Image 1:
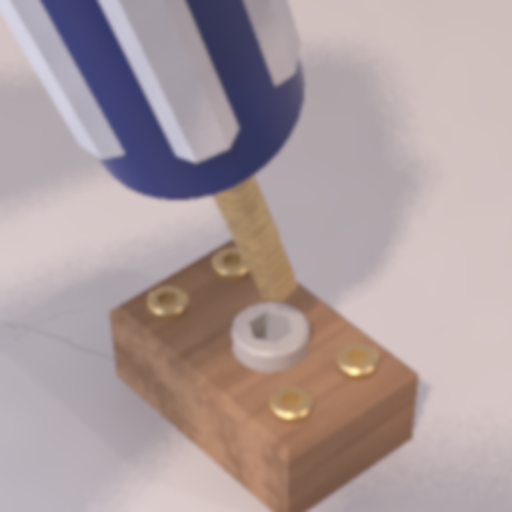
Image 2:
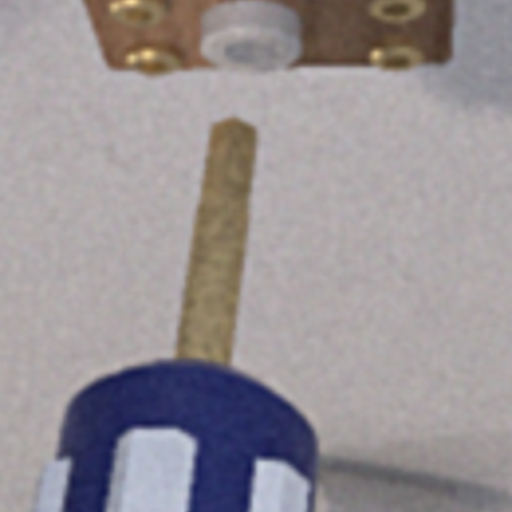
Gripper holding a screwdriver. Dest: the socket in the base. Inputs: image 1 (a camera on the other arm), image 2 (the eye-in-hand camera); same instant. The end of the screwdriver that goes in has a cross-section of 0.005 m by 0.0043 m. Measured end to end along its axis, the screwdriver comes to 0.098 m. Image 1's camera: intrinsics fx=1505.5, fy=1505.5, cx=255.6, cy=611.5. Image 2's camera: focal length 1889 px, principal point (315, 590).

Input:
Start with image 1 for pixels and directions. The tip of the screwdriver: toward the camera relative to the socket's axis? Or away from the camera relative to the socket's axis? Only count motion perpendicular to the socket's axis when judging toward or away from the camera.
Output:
Toward

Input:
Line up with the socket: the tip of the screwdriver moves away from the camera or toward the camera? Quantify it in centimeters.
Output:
Away, 0.11 cm

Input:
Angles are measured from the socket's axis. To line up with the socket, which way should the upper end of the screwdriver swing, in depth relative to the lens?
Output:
Away from the lens

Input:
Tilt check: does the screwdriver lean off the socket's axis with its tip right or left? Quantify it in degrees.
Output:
Right, 13 deg

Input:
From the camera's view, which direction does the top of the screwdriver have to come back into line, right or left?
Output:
Right
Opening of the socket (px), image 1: (270, 327)
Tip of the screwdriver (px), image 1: (278, 285)
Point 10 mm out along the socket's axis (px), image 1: (270, 264)
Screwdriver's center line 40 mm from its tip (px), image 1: (182, 72)
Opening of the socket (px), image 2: (251, 53)
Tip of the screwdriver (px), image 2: (234, 133)
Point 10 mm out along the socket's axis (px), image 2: (250, 154)
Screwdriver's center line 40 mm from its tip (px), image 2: (184, 489)
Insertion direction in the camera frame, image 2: [0.00, -0.99, 0.15]
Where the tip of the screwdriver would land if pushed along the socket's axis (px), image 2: (235, 53)
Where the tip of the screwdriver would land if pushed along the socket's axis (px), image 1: (278, 333)
